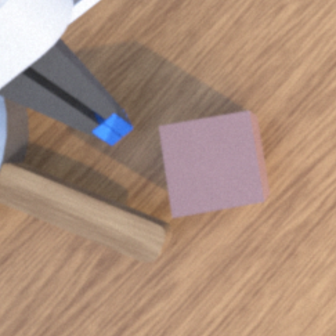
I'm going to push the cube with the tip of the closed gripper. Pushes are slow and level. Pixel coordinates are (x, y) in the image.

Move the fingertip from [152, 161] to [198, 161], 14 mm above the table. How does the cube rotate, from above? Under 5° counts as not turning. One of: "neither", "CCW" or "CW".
neither
